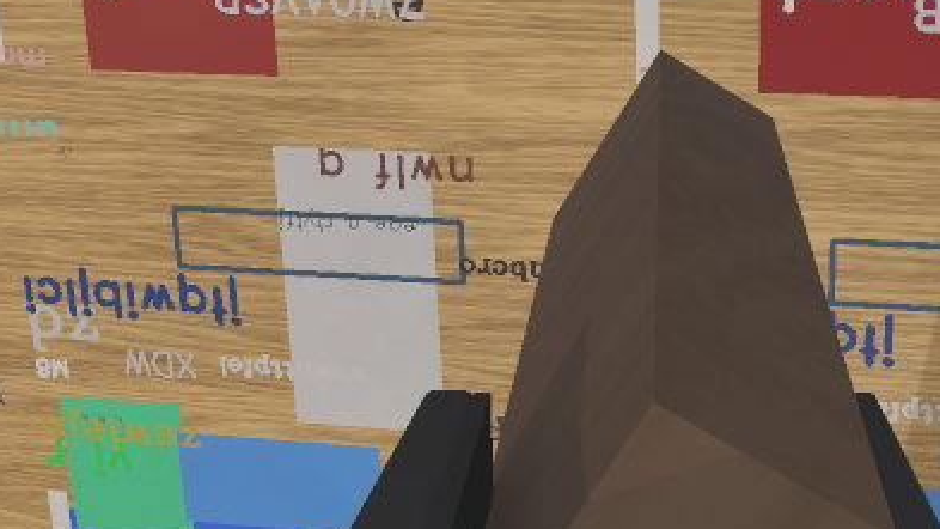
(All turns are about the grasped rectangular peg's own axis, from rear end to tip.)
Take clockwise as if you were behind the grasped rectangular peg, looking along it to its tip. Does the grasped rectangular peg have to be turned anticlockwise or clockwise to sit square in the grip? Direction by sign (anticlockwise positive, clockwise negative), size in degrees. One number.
31
